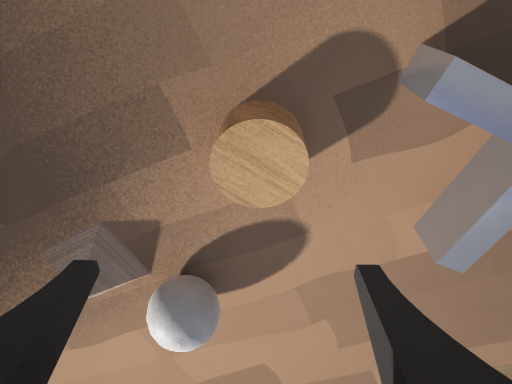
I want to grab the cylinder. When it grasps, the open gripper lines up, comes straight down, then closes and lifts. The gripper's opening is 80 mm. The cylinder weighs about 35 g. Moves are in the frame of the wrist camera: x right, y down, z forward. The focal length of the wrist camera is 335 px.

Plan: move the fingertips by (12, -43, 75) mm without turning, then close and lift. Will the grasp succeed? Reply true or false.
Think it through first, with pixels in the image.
Open fingertips: (186, 154) and (335, 156)
Their height above the table: 17 mm
Way in: clear.
The fingers overlap it by 13 mm from their tips.
Width at the pads: 49 mm
Once gripped, the pads press on it head-on.
Weight: about 35 g
Center of mass: (259, 154), 0 mm horizontally from the middle of where it's gripped
The pads can hold that.
Answer: true

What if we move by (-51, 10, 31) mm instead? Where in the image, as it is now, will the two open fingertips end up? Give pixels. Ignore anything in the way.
(10, 273) and (206, 276)

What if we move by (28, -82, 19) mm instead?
(198, 30) and (416, 32)
